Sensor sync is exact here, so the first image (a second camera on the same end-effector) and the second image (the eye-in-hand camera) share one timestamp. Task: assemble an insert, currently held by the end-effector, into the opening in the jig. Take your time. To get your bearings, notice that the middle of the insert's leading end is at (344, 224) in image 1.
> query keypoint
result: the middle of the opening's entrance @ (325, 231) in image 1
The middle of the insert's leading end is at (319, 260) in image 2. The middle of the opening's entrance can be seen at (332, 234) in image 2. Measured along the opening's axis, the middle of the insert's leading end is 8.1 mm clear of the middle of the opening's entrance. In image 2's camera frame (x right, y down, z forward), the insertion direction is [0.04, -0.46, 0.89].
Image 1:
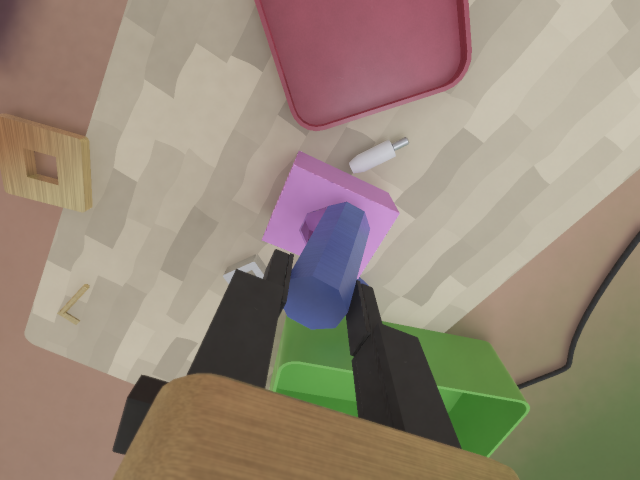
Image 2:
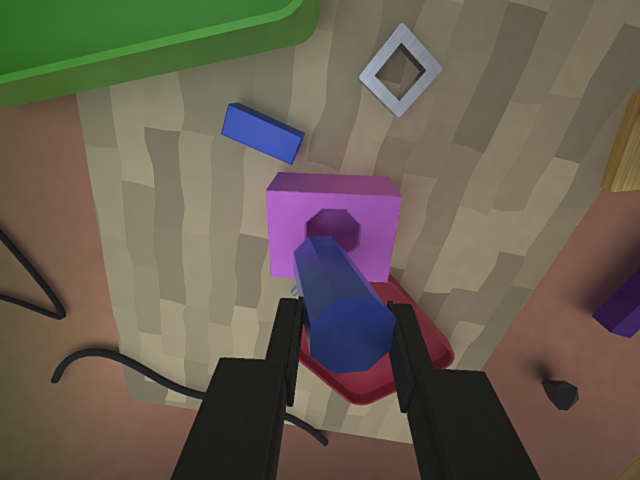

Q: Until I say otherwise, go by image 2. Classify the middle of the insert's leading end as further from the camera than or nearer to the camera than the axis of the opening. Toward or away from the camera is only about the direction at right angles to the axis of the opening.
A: Further
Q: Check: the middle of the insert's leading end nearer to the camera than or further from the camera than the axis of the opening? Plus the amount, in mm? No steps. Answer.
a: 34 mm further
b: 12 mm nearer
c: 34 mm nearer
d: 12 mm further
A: d
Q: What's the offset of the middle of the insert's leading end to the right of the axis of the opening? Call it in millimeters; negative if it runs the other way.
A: -7
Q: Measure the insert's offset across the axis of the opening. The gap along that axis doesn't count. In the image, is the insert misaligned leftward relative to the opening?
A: Yes
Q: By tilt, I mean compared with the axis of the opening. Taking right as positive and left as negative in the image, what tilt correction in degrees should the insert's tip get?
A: 11°
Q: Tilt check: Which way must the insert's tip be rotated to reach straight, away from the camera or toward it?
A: The tip must be rotated 10° toward the camera.
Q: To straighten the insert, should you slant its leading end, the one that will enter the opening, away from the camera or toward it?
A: toward
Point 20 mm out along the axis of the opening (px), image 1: (325, 246)
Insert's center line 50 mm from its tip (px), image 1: (323, 276)
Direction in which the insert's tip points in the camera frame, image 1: [0.26, -0.52, 0.81]
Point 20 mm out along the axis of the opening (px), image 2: (332, 252)
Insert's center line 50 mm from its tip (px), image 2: (339, 307)
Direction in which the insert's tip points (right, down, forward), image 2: [-0.16, -0.29, 0.94]
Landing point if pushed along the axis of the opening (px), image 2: (319, 253)
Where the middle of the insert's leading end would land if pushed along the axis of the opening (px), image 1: (344, 219)
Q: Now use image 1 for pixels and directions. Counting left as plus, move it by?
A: 12 mm
